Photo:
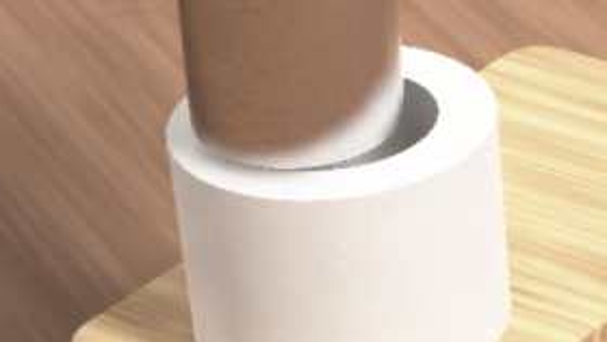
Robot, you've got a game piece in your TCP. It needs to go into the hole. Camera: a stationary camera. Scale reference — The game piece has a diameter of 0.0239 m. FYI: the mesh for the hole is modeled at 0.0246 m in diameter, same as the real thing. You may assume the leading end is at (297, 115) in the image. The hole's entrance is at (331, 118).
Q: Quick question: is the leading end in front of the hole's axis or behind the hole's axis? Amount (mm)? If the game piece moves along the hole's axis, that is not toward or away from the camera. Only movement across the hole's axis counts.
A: 1.6 mm in front
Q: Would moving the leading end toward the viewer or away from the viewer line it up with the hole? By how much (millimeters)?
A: 1.6 mm away
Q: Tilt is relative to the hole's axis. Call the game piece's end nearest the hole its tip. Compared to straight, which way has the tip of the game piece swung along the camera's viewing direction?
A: Away from the camera
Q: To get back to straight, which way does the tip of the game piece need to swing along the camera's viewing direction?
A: Toward the camera
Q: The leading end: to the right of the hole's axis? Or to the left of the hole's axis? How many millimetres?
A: 3.7 mm left
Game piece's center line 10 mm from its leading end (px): (291, 36)
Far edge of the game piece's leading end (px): (292, 63)
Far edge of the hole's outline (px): (325, 69)
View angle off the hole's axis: 63°
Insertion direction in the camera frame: [0.06, 0.80, 0.59]
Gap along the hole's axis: 1.6 mm
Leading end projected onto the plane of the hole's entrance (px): (299, 128)
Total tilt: 4°
